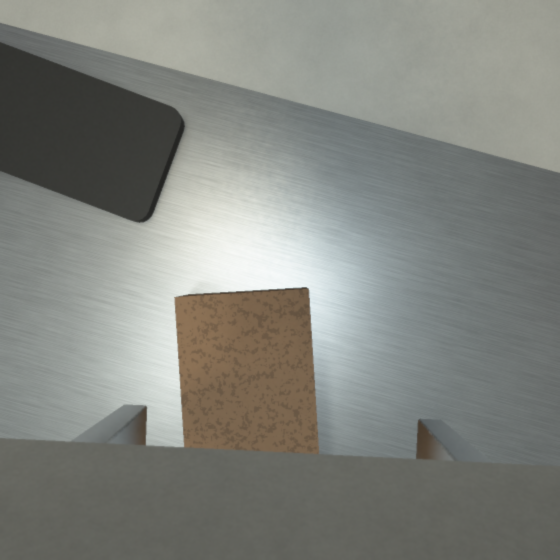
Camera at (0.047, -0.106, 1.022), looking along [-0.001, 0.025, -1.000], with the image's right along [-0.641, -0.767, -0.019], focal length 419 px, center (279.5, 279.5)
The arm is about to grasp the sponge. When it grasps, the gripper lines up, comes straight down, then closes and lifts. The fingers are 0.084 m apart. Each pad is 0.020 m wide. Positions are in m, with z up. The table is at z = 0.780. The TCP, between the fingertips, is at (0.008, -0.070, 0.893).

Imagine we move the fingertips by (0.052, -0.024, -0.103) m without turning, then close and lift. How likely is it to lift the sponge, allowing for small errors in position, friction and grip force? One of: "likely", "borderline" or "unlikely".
unlikely

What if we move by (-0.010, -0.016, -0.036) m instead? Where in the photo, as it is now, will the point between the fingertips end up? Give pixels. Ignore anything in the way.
(329, 400)

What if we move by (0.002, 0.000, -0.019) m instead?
(277, 417)
